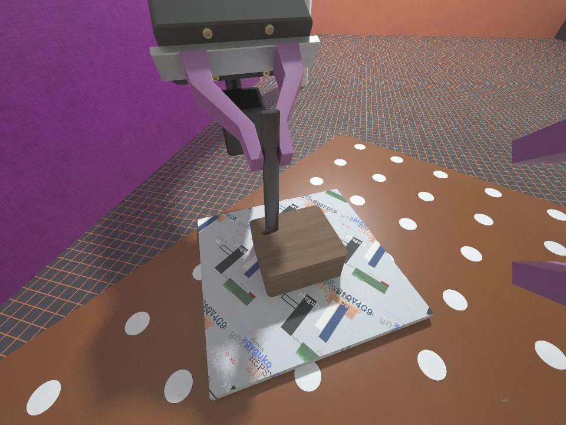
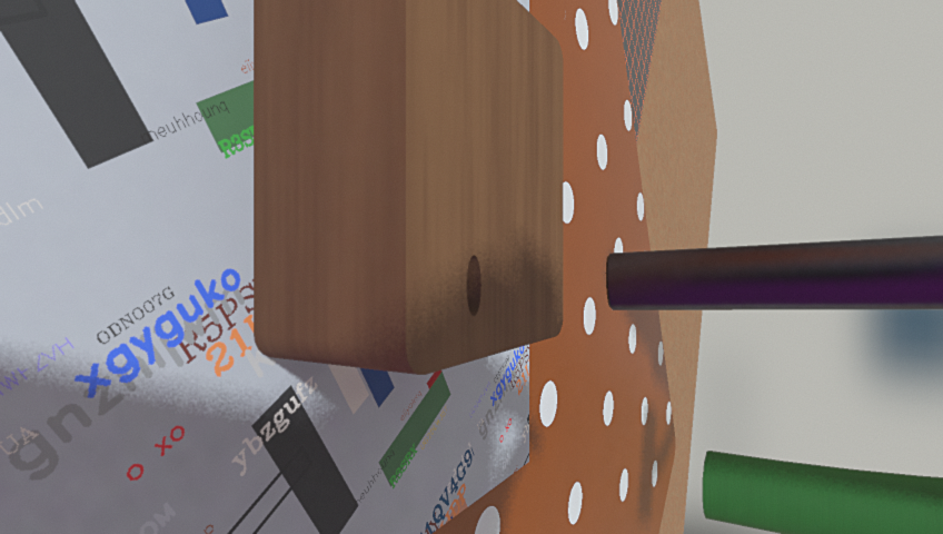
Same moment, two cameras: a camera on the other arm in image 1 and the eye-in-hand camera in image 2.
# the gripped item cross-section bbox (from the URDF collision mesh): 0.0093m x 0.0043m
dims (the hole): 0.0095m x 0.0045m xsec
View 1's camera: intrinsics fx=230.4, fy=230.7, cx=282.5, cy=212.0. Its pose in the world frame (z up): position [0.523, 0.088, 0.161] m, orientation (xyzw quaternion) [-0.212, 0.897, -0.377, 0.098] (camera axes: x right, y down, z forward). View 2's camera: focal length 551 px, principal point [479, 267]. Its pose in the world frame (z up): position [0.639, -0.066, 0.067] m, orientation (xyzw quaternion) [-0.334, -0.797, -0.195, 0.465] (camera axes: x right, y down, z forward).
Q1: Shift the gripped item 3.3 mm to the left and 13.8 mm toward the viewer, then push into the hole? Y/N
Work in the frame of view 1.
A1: No. That move goes the wrong way. Tilt the gripped item's tail end 2° to the left, pivoting on its leading end. Move the gripped item 3.3 mm to the left and 13.8 mm away from the viewer. Then guide it straight in.
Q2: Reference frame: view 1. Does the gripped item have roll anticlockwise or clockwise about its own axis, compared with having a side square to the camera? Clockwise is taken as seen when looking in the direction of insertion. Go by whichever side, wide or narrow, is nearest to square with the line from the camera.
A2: anticlockwise
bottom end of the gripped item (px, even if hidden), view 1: [272, 230]
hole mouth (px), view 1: [267, 232]
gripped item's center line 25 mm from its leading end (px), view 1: [271, 203]
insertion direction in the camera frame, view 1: [0.02, 0.72, 0.70]
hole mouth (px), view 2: [474, 285]
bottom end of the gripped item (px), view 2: [608, 281]
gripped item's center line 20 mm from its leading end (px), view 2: [745, 277]
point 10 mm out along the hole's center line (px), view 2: [533, 286]
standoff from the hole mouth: 17.0 mm
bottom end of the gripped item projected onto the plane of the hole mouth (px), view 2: [514, 280]
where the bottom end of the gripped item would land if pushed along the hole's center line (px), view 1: [273, 246]
